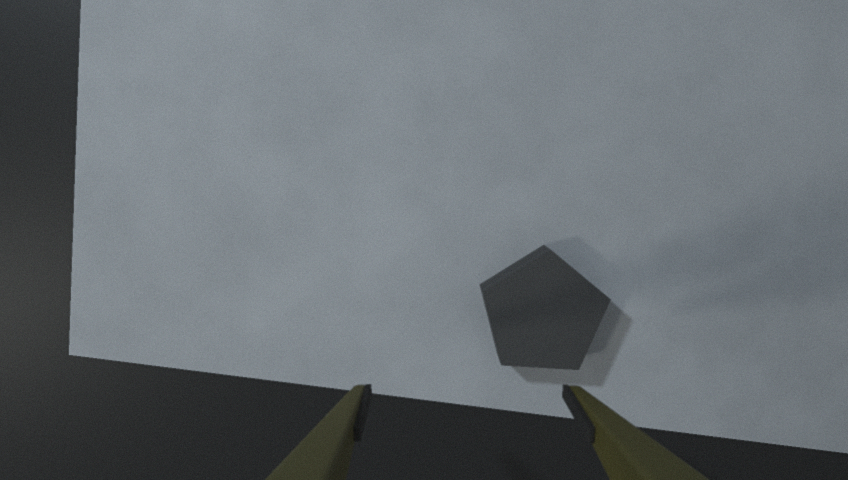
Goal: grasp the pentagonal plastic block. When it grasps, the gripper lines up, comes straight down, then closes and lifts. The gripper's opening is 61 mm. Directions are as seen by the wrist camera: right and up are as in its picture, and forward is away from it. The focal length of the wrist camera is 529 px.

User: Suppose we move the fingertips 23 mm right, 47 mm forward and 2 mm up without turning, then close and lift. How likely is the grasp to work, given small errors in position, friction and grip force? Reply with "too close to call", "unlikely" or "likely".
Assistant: too close to call

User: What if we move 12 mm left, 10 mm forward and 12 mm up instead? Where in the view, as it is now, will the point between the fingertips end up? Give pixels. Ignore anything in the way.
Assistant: (428, 347)

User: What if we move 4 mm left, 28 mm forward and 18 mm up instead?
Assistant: (449, 320)

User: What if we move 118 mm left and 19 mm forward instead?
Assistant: (131, 375)

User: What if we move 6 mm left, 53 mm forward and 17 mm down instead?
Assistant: (441, 394)

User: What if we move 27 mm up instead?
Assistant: (466, 305)
